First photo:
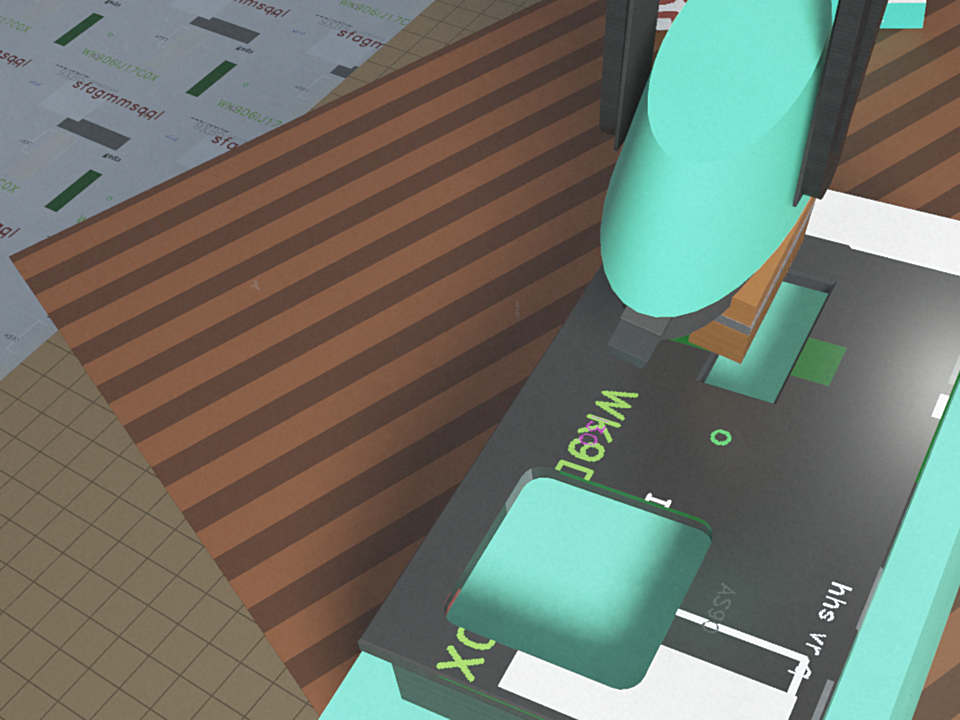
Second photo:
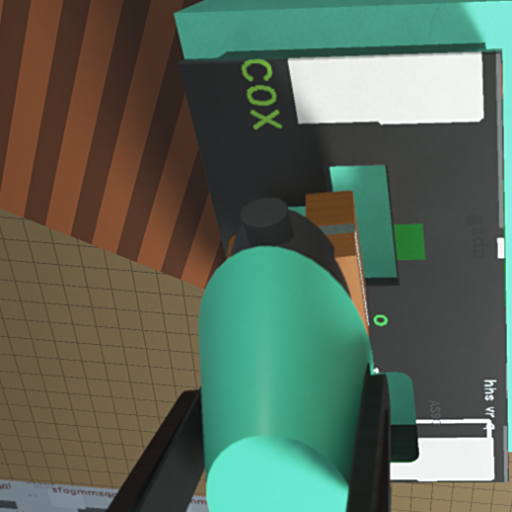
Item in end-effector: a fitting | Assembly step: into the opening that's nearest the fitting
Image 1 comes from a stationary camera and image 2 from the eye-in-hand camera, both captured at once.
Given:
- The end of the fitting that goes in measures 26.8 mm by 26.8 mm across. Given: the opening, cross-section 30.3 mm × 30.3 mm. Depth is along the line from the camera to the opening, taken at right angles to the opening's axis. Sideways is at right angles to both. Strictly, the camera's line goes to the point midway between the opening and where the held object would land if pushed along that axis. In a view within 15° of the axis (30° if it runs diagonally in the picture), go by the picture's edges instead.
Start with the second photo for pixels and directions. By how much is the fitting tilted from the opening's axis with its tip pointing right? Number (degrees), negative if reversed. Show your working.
Tip at [297, 242]
50 mm back along its center line: [287, 444]
If it were straight, that would be at [213, 401]
The difference has a component of 87.3 px right
At about 6.45 px/mm, that's 87.3 / 6.45 = 13.5 mm
Its rear end leans asin(13.5 / 50) = 16° that way, so its tip points left
So: -16
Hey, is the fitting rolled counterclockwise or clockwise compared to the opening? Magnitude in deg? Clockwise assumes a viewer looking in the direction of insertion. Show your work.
Across its tip, its midline runs from [237, 248] to [356, 236]
Matched to the opening, that would run from [238, 249] to [356, 234]
So it's rolled about 2° clockwise
So: Clockwise, 2 degrees
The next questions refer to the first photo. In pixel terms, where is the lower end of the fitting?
[699, 274]
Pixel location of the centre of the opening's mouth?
[721, 316]
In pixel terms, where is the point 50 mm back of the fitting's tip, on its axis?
[731, 99]
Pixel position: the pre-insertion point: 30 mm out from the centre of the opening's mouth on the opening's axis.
[723, 186]
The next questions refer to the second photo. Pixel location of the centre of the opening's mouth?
[326, 229]
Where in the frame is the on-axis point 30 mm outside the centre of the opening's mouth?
[291, 303]
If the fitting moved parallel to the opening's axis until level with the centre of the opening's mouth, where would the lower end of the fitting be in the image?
[306, 225]
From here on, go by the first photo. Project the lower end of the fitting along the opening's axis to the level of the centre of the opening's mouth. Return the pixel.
[699, 306]
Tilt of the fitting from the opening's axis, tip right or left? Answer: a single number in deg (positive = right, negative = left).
-5
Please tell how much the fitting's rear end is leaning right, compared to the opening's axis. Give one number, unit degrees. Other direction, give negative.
5
